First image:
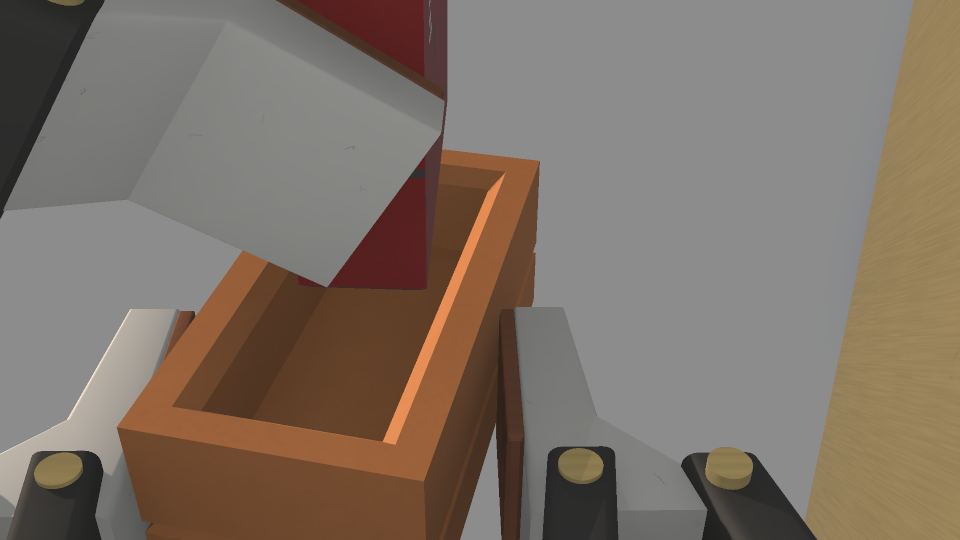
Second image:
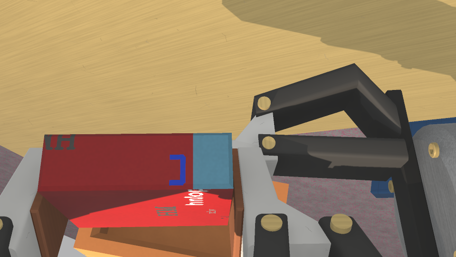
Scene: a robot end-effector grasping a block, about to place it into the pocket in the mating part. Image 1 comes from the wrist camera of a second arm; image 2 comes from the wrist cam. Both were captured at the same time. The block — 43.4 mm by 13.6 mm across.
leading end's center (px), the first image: (383, 187)
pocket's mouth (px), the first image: (363, 271)
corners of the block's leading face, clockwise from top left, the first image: (355, 108), (440, 110), (418, 290), (309, 286)
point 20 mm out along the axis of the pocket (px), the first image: (353, 123)
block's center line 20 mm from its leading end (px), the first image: (377, 34)
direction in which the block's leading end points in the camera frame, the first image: [-0.02, 0.81, 0.58]
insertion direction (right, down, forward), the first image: [-0.01, 0.81, 0.59]
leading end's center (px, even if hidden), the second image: (154, 204)
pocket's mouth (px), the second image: (184, 214)
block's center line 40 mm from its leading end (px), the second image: (137, 160)
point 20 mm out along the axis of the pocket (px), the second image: (181, 198)
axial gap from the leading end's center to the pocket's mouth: 6.4 mm
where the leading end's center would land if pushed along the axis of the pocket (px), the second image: (156, 209)
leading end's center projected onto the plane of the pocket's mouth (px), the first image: (385, 231)
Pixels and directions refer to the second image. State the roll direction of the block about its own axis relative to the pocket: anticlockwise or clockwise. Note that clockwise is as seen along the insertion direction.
anticlockwise
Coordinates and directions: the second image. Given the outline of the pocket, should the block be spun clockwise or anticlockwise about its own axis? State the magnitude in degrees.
clockwise, 11°
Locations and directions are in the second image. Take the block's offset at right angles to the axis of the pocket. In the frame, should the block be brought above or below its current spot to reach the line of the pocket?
Below
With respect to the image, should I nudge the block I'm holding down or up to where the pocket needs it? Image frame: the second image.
down
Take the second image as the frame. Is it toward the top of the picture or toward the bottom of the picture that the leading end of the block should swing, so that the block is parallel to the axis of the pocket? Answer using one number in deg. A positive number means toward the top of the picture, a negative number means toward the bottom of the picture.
+1
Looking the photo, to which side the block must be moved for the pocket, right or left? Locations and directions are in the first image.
Left
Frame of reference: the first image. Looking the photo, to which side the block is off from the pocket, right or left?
Right
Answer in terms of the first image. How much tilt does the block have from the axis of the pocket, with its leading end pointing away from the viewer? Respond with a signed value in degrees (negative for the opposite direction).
0
